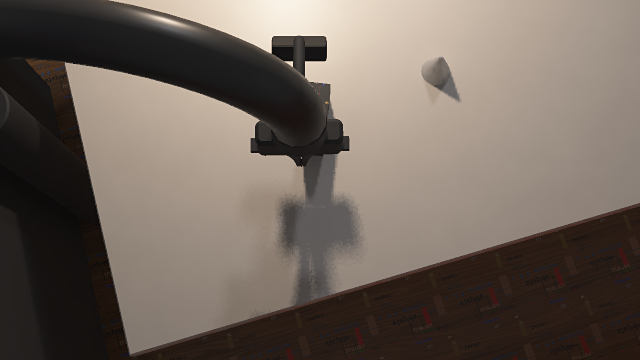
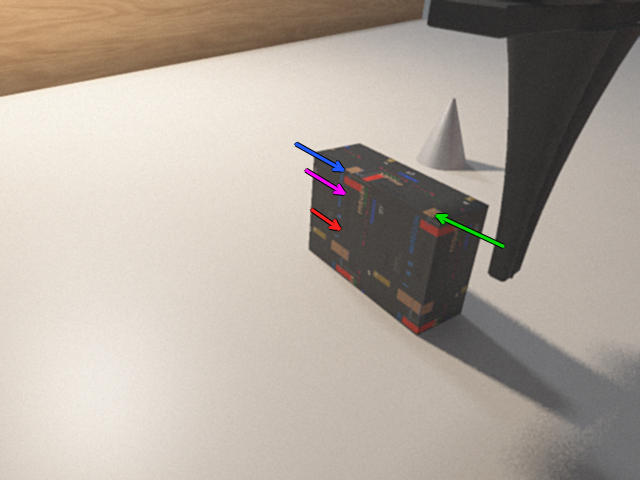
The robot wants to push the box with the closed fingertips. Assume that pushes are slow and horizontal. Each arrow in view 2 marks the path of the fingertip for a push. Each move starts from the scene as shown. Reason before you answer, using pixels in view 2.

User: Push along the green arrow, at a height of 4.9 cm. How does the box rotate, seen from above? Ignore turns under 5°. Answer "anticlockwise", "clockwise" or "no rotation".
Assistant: Center of mass: [385, 230]
Path: [503, 246] to [437, 215]
The line of the push goes through the center of mass.
That leaves almost no lever to turn it.
Answer: no rotation

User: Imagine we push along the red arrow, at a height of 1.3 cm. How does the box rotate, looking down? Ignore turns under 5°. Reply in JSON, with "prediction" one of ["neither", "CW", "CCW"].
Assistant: Center of mass: [385, 230]
Path: [312, 210] to [339, 228]
Looking along the push, its line passes 0.1 cm left of the center of mass.
That leaves almost no lever to turn it.
Answer: {"prediction": "neither"}
